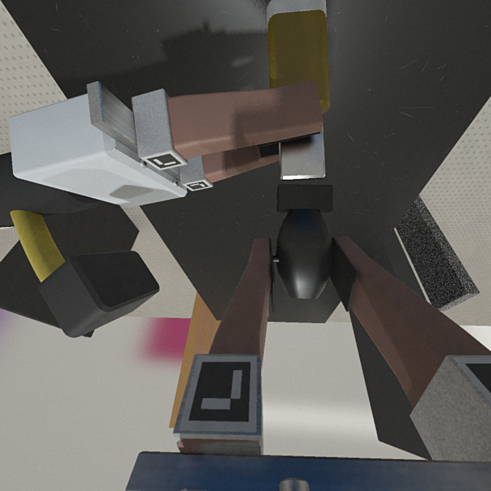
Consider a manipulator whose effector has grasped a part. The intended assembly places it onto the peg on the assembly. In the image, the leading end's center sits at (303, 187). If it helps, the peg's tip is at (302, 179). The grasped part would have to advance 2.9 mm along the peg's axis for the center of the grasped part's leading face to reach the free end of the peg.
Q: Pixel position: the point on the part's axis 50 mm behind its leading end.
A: (302, 276)
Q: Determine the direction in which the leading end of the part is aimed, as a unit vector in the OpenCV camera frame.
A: [0.03, -1.00, 0.05]
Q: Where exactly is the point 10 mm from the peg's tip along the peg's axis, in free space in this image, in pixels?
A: (303, 197)
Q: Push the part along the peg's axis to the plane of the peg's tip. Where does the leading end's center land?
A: (303, 182)
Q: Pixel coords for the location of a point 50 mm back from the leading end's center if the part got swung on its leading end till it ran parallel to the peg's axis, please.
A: (307, 276)
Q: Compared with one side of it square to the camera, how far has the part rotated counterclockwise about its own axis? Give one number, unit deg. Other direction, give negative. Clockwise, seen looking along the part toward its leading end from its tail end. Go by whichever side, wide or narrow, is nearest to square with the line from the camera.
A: -11
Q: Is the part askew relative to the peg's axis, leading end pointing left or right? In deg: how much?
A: Right, 3°
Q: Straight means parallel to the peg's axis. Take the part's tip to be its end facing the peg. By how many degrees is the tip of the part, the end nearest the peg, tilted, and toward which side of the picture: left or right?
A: 3° to the right
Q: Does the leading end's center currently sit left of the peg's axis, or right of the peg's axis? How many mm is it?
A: Right, 0.7 mm
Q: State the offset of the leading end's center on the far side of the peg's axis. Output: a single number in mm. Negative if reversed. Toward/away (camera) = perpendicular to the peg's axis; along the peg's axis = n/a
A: 5.6
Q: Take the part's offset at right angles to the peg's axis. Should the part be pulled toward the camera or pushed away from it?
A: pulled
